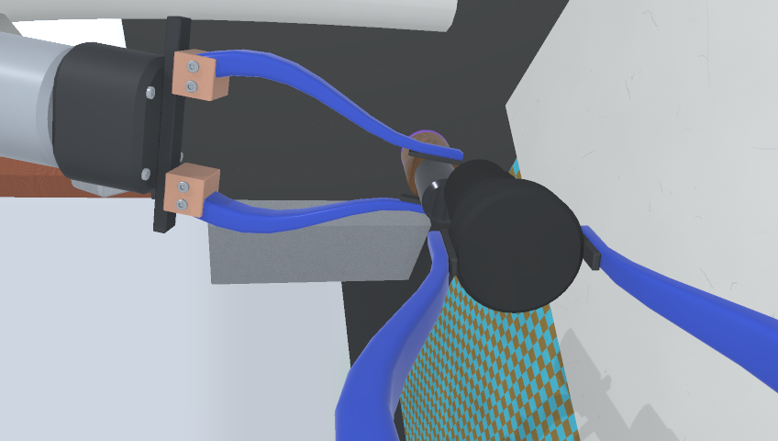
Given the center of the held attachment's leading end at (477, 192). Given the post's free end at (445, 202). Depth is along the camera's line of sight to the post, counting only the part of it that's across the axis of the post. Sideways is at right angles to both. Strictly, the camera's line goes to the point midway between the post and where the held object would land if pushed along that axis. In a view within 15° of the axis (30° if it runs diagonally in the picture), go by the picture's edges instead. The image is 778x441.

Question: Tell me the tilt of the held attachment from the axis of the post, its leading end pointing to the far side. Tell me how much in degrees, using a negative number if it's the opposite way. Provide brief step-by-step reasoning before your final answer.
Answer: If it were straight, the held attachment would be seen about 19° from end-on
It's seen about 18° from end-on
Its tail end leans 19 - 18 = 1° to the near side, so its leading end points to the far side
Answer: 1
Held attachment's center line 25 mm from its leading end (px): (490, 210)
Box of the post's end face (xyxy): [427, 185, 463, 220]
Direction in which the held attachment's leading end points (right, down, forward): [-0.04, -0.29, 0.96]
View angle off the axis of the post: 19°
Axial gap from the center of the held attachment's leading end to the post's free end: 1.9 mm
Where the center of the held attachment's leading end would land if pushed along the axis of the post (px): (476, 190)
